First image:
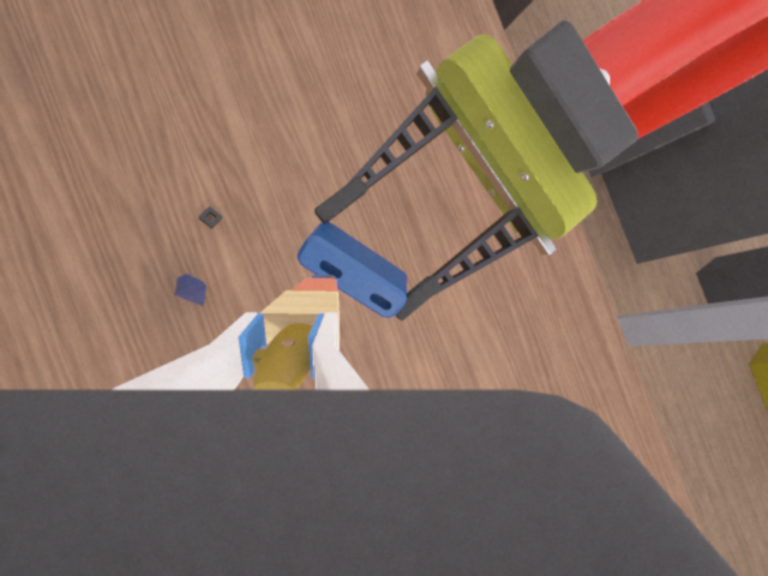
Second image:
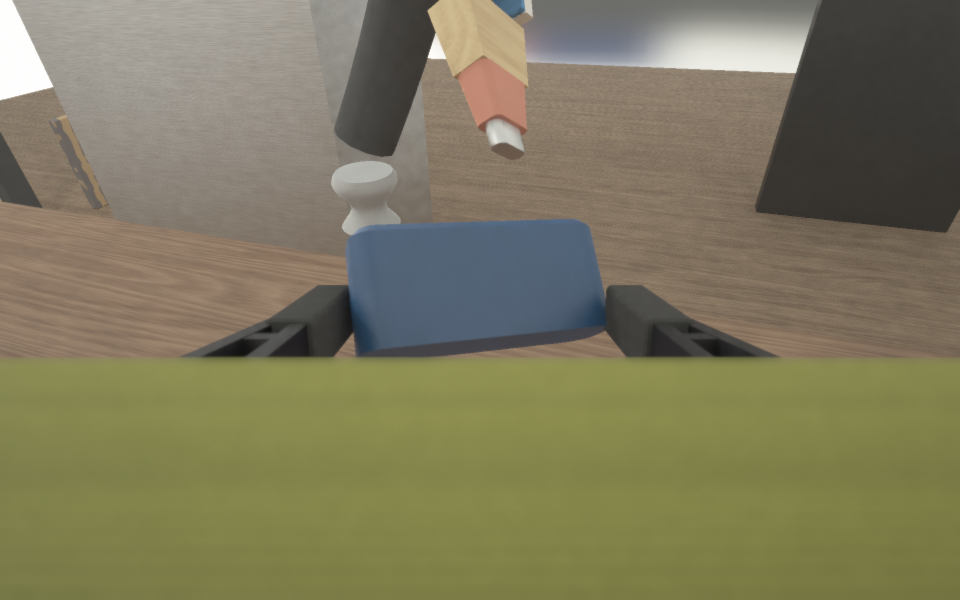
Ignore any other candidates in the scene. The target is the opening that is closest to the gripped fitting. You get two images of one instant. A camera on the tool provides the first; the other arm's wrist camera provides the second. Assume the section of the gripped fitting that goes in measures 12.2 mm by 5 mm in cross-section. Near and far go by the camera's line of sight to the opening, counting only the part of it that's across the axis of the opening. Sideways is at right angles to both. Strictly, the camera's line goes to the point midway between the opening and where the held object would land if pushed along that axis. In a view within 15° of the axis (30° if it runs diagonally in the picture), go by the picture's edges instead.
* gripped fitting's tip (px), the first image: (323, 279)
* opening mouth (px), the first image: (330, 269)
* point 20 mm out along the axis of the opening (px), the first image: (321, 286)
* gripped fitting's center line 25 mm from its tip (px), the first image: (310, 307)
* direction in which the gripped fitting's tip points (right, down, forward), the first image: [0.05, -0.45, 0.89]
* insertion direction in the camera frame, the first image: [0.08, -0.43, 0.90]
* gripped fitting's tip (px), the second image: (508, 151)
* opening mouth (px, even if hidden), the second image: (513, 234)
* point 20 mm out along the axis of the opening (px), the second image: (500, 164)
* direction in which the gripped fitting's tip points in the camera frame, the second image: [0.19, 0.95, -0.23]
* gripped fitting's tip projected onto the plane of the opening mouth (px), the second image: (522, 227)
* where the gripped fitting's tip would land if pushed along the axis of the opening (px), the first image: (333, 262)
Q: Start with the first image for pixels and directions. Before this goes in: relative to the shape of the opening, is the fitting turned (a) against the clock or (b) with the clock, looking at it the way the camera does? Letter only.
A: a
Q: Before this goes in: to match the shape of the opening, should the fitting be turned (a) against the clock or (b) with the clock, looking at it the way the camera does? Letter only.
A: b
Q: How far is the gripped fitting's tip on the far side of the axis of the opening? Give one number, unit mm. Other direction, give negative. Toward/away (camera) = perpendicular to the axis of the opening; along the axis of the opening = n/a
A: -4
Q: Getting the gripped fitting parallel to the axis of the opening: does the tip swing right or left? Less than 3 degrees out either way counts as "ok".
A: ok
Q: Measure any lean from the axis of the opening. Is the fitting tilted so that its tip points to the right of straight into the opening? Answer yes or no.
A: no
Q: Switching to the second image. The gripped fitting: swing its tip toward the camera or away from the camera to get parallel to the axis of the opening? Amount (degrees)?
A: 1 degree toward
